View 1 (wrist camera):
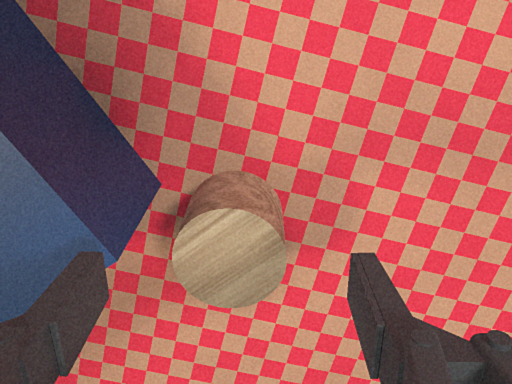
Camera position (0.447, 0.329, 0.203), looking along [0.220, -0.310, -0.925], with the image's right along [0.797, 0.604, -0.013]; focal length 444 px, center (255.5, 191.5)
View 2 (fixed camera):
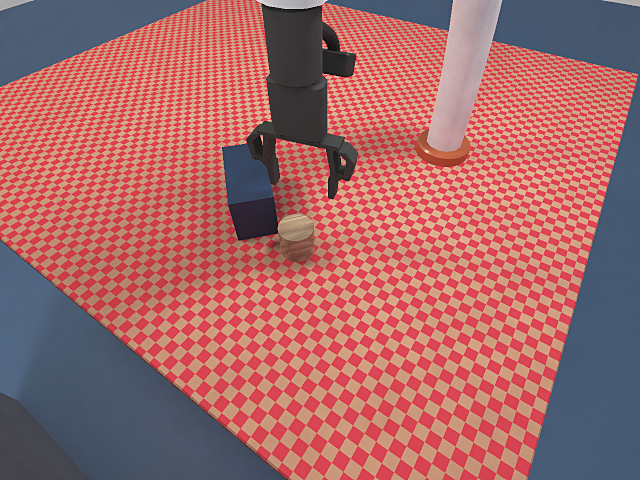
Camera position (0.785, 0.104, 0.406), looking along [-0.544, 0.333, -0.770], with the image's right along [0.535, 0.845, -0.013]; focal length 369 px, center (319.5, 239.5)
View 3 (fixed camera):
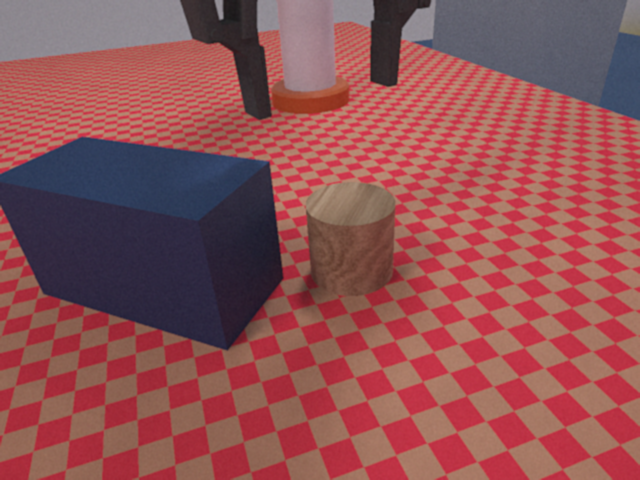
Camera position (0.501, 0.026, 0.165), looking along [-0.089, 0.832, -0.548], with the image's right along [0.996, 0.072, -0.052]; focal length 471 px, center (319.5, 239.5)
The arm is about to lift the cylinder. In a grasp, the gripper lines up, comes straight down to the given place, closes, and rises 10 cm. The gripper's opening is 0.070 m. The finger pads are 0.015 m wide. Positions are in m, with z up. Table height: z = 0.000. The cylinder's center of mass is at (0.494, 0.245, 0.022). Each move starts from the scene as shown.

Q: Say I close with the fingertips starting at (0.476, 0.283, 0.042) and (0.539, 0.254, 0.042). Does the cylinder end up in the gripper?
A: No.

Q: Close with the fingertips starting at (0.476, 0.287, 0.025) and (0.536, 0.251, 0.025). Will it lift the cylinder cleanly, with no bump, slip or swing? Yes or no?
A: No

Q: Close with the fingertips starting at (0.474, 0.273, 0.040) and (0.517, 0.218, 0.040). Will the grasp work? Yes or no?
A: Yes

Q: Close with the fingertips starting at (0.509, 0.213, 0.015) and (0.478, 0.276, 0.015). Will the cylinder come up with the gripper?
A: Yes

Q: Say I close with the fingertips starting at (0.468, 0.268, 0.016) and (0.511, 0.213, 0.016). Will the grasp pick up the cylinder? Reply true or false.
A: true

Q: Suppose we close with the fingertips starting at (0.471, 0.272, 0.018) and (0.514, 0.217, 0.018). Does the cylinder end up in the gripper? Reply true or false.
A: true

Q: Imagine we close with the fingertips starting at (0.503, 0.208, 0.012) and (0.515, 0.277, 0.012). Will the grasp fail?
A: No.

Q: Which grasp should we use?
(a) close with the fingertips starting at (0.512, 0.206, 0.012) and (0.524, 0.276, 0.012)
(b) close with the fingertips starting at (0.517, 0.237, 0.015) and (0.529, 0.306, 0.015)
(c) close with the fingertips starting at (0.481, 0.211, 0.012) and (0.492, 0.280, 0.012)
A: (c)
